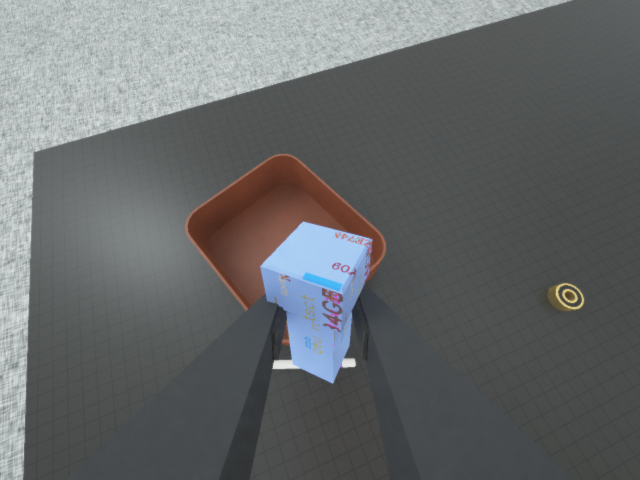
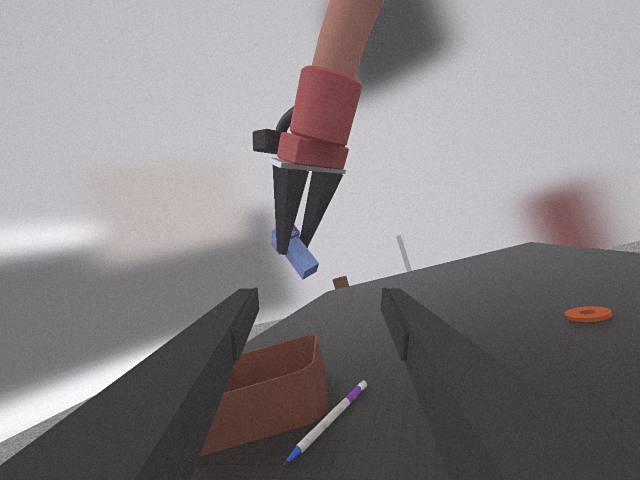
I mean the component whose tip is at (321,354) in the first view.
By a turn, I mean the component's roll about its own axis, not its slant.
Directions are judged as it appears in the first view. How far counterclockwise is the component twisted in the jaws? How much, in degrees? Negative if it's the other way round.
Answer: -26
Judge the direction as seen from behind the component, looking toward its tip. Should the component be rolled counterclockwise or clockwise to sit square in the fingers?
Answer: counterclockwise
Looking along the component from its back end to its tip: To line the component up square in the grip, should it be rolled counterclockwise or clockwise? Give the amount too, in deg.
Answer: counterclockwise, 26°
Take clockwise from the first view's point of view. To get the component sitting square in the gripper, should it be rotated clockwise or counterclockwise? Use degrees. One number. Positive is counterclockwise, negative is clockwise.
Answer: 26
